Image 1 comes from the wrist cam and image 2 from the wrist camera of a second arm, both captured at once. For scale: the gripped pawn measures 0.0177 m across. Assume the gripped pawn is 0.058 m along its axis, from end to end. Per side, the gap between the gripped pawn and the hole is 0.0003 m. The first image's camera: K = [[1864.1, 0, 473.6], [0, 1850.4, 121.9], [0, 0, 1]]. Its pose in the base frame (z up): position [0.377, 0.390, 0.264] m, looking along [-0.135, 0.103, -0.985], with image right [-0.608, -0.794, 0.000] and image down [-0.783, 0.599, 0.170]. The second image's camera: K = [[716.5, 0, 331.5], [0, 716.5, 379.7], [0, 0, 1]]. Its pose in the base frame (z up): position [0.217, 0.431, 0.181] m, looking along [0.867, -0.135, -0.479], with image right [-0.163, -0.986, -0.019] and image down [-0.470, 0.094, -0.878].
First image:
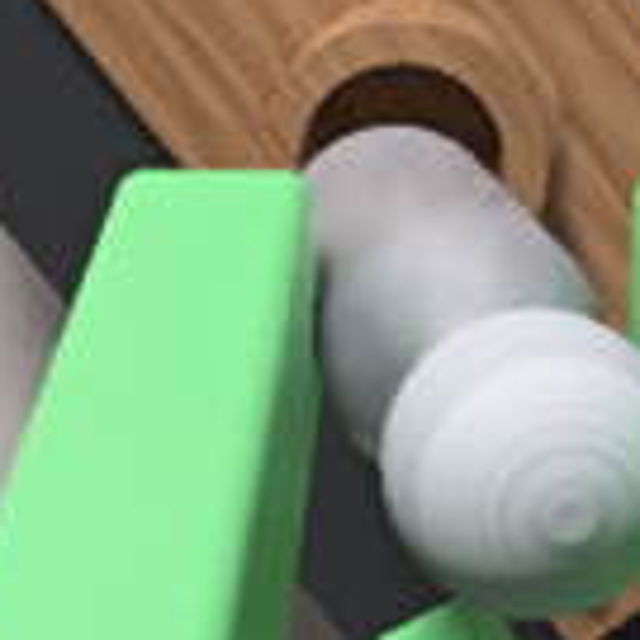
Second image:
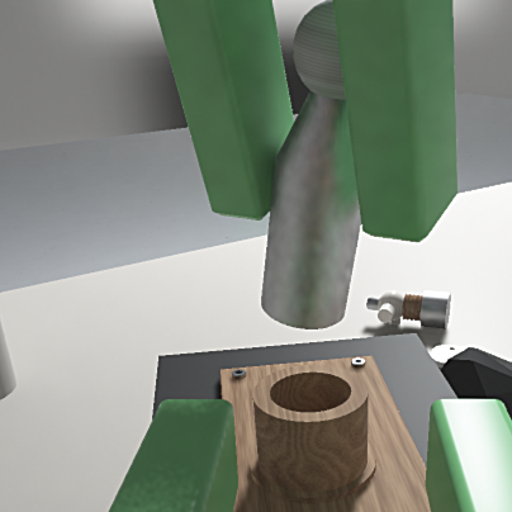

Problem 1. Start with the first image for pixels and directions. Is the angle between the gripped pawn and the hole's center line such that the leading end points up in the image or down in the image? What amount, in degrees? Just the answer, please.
0 deg
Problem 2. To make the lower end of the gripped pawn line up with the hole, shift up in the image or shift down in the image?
Up
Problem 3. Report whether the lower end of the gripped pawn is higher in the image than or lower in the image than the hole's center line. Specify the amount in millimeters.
2 mm lower
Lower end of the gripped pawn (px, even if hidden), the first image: (391, 236)
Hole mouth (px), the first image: (402, 164)
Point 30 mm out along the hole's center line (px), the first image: (386, 242)
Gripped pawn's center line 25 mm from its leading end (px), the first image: (448, 326)
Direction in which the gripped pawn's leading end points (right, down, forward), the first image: [-0.19, -0.17, 0.97]
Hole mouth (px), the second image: (310, 391)
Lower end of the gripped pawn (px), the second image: (302, 308)
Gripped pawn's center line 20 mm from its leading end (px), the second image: (315, 218)
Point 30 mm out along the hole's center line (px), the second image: (305, 263)
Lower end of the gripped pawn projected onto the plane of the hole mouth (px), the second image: (306, 394)
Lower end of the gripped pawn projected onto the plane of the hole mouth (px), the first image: (401, 183)
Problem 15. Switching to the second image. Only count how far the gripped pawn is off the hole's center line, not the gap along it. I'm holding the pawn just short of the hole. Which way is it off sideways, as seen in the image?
Left.
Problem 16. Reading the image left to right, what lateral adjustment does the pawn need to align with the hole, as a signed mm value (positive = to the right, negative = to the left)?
+1 mm
